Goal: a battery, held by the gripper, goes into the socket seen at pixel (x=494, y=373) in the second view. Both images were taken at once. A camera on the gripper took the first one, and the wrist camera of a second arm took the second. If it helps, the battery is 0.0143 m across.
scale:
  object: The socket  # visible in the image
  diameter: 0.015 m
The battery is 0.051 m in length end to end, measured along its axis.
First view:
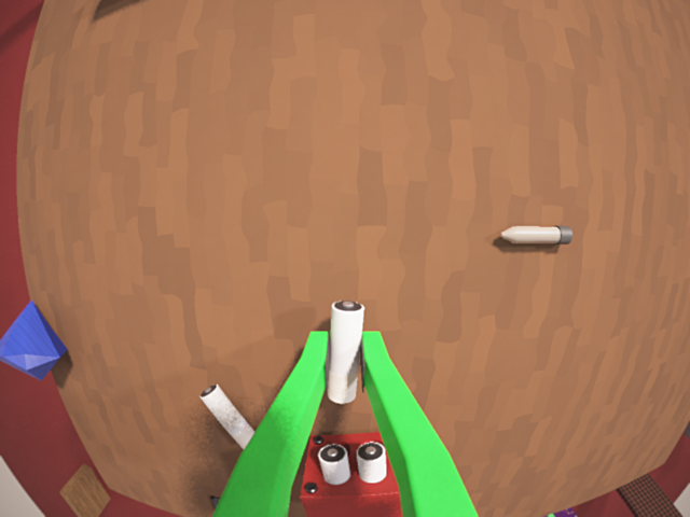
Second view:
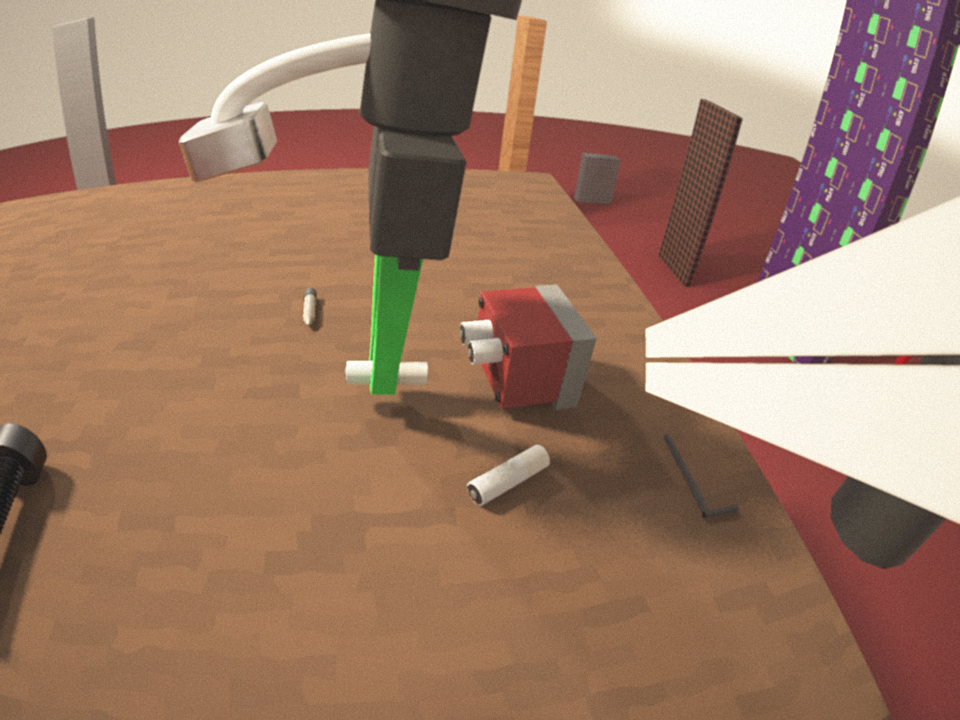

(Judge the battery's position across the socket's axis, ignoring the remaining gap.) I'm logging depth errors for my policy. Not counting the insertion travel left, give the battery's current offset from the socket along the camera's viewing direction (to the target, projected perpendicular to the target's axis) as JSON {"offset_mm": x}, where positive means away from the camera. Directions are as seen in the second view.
{"offset_mm": 4}
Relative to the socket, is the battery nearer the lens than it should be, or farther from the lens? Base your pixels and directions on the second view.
Farther
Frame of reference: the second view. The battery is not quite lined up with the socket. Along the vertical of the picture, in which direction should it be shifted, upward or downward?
Downward
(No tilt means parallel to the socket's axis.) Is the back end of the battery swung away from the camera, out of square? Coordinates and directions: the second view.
Yes
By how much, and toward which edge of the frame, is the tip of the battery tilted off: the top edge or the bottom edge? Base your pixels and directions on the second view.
7° toward the bottom edge
